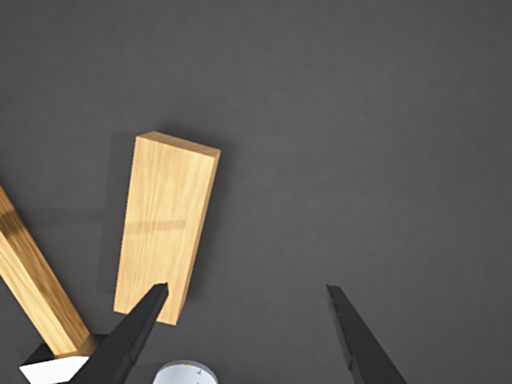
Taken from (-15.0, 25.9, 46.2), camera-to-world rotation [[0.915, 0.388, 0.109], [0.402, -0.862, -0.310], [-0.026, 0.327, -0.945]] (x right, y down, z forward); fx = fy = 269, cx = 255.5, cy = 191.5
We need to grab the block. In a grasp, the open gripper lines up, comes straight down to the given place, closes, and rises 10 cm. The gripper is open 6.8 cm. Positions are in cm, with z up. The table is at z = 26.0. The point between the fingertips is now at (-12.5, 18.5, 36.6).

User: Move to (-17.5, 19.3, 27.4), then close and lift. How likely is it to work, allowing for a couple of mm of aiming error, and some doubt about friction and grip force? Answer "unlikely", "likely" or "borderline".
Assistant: unlikely
